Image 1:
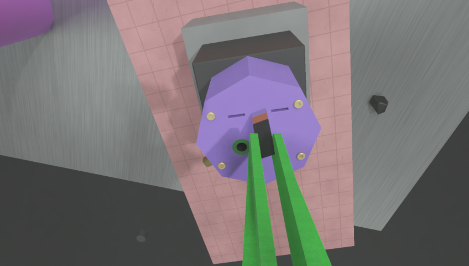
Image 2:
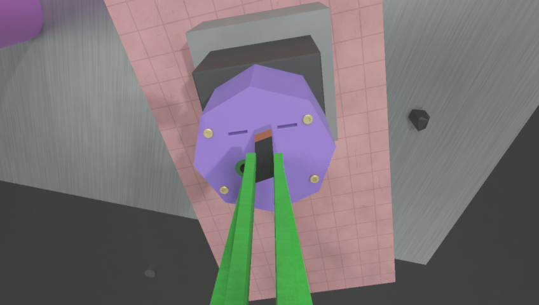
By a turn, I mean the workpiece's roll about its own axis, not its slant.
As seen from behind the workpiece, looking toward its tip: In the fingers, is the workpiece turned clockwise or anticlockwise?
anticlockwise
